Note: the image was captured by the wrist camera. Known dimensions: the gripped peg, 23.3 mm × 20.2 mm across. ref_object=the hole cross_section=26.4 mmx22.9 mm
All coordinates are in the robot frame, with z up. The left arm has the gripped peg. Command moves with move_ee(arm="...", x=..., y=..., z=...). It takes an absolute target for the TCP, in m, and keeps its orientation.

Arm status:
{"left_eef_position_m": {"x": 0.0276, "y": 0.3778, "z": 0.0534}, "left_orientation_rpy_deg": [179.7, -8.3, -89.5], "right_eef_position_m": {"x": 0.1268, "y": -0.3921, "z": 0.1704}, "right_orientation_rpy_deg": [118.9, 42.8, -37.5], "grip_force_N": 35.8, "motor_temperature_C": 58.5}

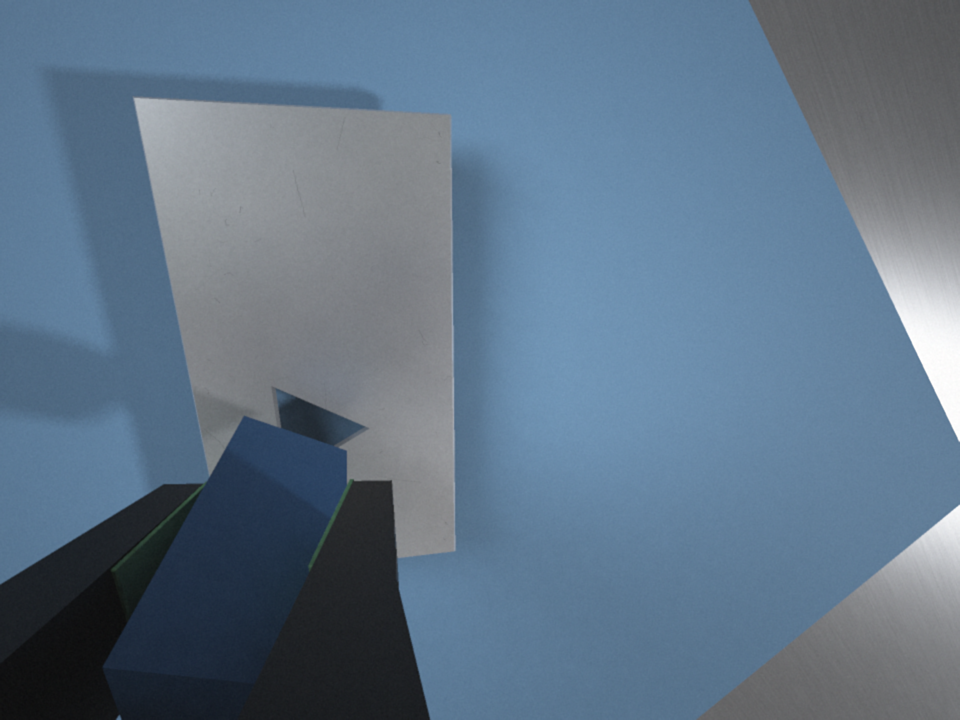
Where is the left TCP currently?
{"x": 0.0276, "y": 0.3778, "z": 0.0534}
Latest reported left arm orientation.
[179.7, -8.3, -89.5]
